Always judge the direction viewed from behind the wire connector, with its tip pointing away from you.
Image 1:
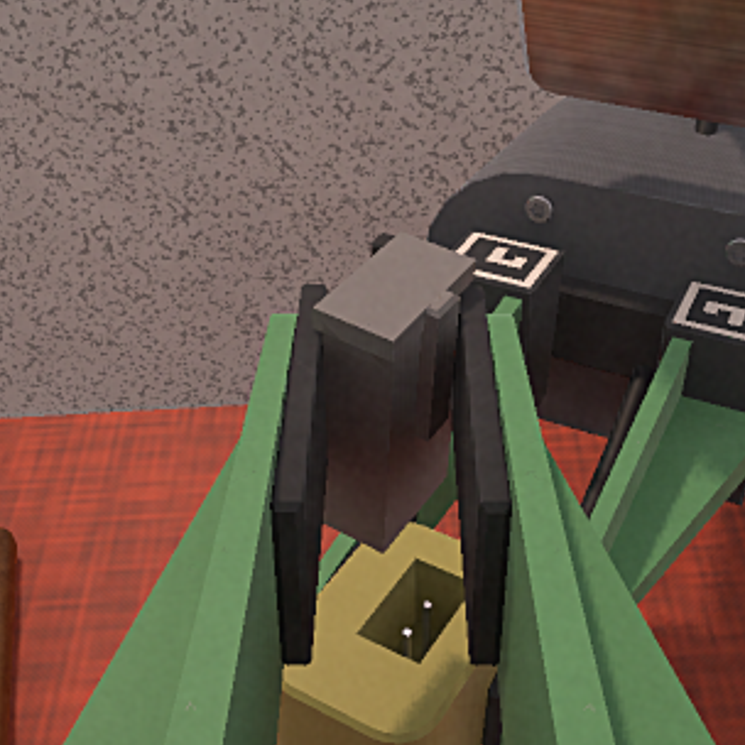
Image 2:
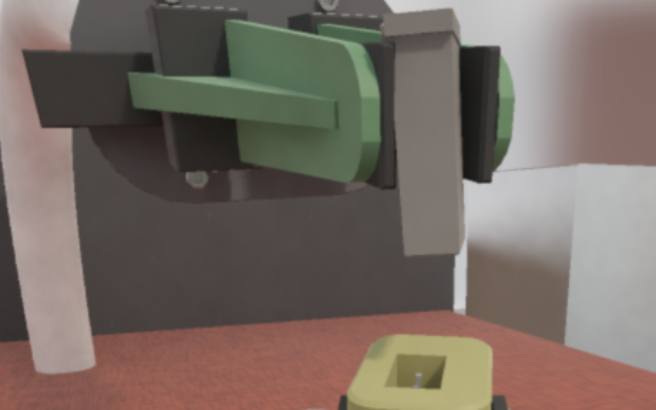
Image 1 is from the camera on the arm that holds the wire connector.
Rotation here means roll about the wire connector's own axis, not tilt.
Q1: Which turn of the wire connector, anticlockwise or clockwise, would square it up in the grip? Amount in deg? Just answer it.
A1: 32° anticlockwise
